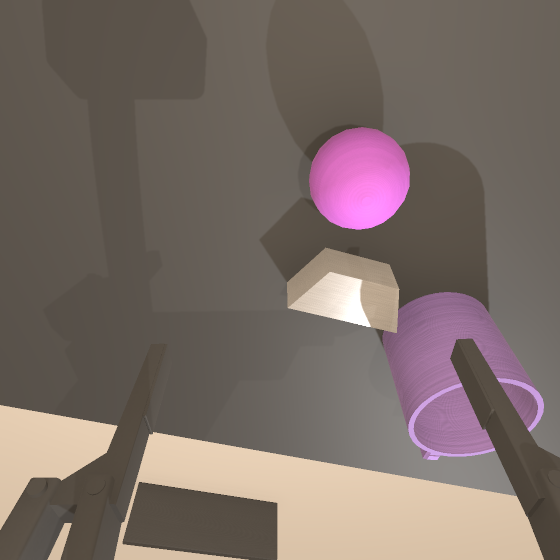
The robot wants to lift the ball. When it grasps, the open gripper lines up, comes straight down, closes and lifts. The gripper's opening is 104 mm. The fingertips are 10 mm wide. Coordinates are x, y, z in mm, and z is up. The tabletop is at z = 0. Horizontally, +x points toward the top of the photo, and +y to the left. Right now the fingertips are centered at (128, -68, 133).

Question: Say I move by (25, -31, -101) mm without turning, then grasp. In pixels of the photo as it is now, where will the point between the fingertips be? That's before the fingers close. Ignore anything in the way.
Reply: (358, 177)

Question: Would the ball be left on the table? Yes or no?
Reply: No

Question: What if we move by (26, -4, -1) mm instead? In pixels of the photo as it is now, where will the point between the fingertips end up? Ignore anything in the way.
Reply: (327, 292)

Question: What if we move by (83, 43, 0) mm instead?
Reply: (152, 113)
